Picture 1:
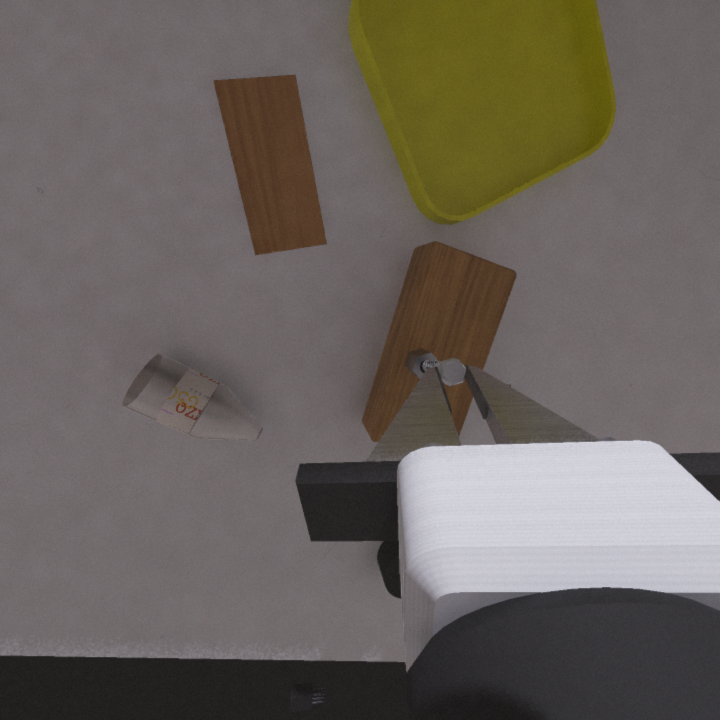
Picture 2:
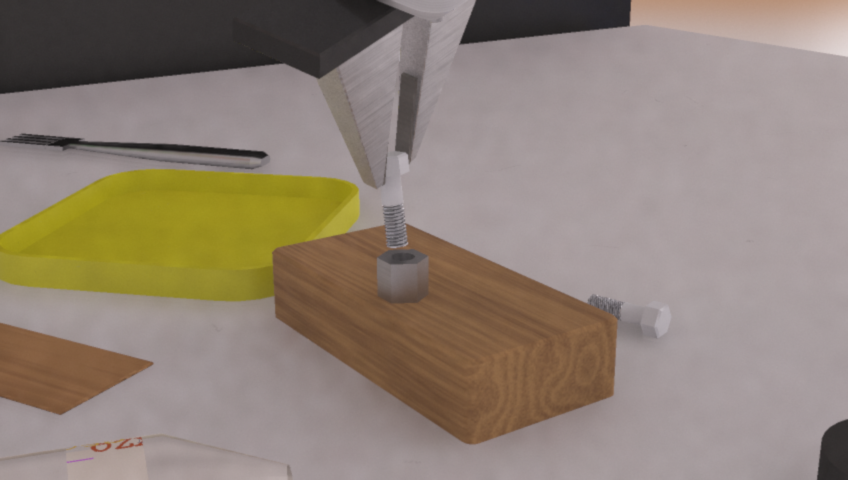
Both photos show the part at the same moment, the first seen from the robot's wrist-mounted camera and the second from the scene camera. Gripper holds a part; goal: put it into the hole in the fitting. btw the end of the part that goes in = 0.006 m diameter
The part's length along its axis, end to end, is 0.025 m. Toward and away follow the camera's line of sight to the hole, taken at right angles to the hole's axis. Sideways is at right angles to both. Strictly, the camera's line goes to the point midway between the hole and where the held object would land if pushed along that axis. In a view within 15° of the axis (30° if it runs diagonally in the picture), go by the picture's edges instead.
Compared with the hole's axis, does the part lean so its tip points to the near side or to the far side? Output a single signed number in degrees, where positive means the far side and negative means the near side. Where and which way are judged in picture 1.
+3.7
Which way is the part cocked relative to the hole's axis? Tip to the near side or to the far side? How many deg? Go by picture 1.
Far side, 3.7°
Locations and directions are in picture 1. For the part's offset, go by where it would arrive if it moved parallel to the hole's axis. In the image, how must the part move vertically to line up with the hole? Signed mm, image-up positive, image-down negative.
-0.8 mm
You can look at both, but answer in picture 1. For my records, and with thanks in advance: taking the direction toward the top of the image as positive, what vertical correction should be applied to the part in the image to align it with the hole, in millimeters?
-0.8 mm
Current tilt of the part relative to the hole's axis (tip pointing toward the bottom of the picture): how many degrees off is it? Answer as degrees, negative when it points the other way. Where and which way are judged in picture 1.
+6.1
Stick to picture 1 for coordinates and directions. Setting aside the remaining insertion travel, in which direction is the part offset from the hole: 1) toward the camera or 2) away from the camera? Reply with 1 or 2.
1
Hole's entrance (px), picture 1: (426, 366)
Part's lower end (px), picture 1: (428, 365)
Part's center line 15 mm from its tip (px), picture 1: (443, 369)
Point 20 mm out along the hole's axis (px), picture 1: (446, 378)
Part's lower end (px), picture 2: (397, 245)
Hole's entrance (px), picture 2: (402, 256)
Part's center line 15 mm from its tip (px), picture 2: (391, 191)
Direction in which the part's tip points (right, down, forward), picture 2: [0.10, 0.97, 0.24]
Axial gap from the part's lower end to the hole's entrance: 3.2 mm
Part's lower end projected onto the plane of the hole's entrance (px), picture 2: (397, 256)
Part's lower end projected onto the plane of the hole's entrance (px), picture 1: (425, 364)
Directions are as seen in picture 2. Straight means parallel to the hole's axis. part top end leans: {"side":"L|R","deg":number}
{"side":"L","deg":5.5}
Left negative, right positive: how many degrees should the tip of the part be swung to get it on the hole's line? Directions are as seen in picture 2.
-5.5°
